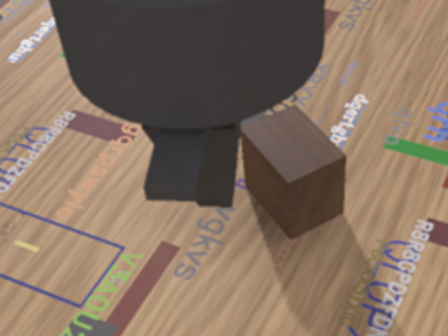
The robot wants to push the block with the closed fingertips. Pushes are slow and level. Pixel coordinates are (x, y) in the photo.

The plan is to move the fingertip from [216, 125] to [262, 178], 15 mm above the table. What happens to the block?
It slides, and turns counterclockwise by about 40° (seen from above).
